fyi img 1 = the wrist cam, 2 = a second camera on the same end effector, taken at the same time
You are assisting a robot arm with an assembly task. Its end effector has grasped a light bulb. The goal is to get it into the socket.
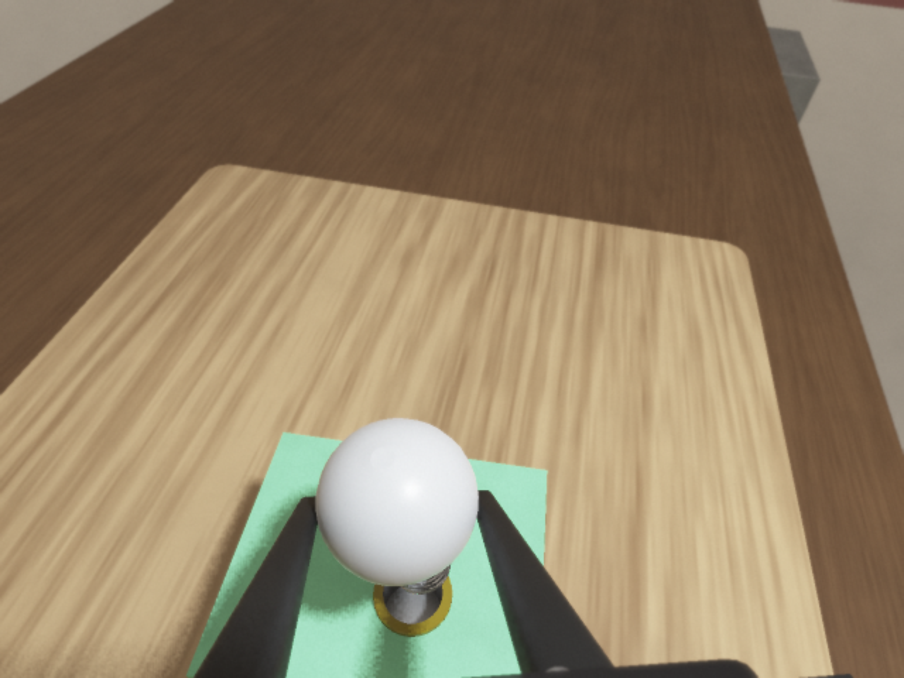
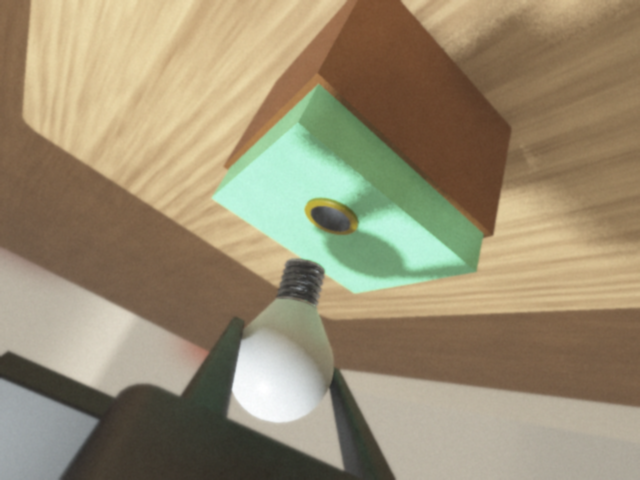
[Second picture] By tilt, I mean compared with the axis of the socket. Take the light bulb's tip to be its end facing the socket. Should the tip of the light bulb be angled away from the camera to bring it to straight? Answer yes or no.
yes

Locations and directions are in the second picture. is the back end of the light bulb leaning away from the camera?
yes

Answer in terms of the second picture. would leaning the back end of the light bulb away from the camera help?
no

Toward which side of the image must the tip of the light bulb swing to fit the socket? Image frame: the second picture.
Right

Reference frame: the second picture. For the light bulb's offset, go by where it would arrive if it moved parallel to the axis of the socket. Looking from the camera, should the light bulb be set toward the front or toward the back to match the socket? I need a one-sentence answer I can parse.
It should be set toward the back.

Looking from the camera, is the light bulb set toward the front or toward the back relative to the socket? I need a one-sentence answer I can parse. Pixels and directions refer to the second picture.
It is set toward the front.

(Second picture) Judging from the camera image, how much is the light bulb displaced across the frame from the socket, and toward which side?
1.9 mm toward the left
